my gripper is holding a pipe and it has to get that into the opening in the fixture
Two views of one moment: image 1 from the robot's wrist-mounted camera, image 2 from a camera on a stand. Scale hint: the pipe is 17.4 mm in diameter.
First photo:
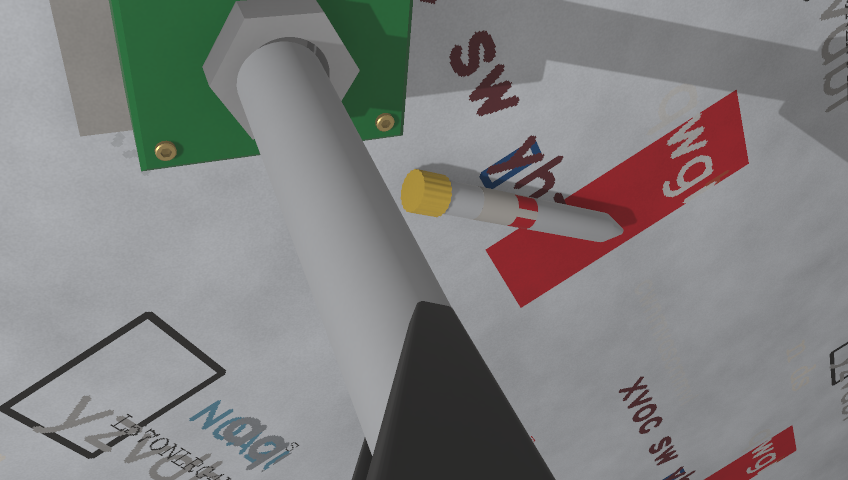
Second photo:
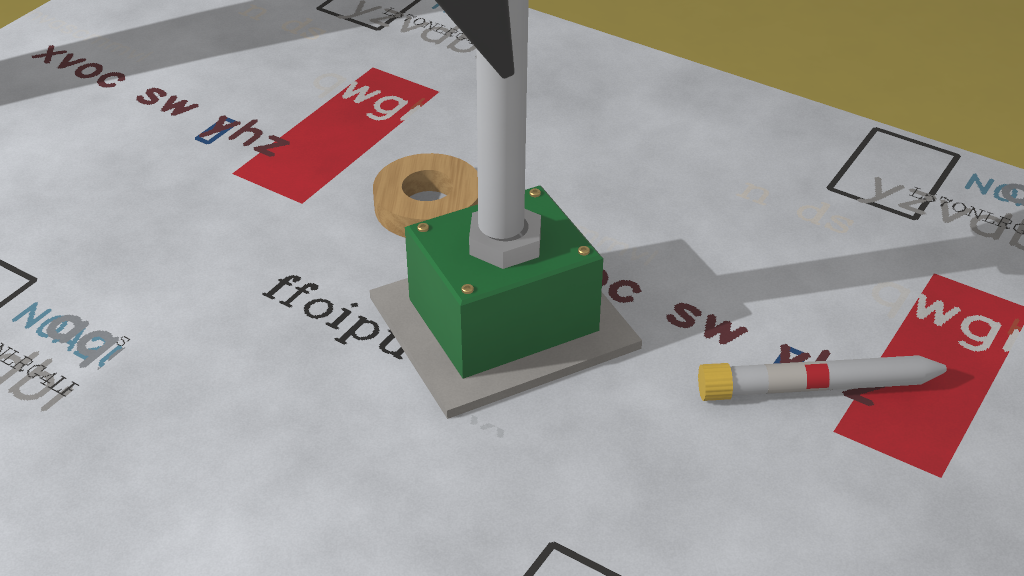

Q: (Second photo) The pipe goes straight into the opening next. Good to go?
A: Not yet. Swing the pipe's tail end 2° farther from the camera, pivoting on its tip. Shift the pipe 2 mm right. Then push it straight in.
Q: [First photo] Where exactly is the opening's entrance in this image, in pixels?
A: [287, 78]
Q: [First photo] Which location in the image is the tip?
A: [281, 81]
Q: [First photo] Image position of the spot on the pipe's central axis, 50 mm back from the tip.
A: [355, 246]
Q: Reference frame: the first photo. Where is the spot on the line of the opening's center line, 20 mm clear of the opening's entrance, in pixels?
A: [313, 130]
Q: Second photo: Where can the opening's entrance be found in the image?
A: [505, 226]
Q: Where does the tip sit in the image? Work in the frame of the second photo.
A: [501, 223]
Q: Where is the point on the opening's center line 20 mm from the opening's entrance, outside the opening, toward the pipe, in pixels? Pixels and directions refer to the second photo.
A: [505, 184]
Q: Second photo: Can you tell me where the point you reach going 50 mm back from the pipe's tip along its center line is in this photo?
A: [501, 116]
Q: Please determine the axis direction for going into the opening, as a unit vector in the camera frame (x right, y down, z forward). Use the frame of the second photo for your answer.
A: [0.00, 0.75, 0.66]
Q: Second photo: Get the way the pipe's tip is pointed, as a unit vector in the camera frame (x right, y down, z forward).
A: [0.00, 0.73, 0.69]
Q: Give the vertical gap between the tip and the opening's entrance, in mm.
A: 2 mm
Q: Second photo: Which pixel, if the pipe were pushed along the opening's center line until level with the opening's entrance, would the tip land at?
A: [501, 227]
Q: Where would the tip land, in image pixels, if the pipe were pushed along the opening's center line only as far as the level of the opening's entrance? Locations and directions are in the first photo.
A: [278, 77]
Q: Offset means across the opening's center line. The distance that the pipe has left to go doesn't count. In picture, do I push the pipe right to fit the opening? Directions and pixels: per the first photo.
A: Yes
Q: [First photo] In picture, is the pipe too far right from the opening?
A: No
